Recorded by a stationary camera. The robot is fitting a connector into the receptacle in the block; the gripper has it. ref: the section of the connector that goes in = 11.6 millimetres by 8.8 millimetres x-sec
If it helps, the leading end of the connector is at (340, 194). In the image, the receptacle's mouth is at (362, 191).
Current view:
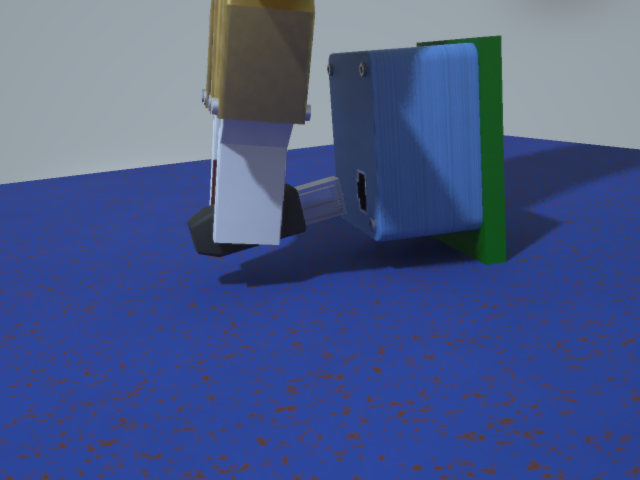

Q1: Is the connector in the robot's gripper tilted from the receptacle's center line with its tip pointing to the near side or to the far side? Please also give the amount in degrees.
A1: 1° to the far side
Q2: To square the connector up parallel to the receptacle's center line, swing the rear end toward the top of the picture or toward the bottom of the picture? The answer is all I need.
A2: up
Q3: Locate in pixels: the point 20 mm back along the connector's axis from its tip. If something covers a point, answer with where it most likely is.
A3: (282, 211)
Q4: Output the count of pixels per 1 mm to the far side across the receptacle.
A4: 0.8
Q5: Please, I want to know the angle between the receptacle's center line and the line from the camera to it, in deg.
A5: 74
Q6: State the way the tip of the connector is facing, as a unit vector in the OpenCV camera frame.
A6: [0.93, -0.29, 0.22]
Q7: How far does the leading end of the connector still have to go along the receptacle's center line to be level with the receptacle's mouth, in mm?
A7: 7.4 mm
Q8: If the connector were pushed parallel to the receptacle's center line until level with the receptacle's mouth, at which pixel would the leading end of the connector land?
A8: (362, 191)
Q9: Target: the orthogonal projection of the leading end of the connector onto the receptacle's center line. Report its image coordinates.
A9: (340, 194)
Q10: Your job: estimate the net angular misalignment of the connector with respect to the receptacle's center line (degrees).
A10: 10
